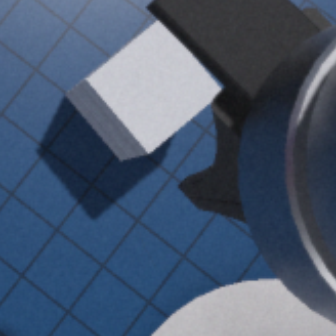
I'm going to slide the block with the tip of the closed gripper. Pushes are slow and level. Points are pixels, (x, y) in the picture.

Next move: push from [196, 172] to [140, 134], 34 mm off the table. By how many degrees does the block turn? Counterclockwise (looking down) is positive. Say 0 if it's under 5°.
-19

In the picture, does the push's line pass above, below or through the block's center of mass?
Below it

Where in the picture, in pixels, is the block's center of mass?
[139, 92]

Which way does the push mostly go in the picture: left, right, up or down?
left
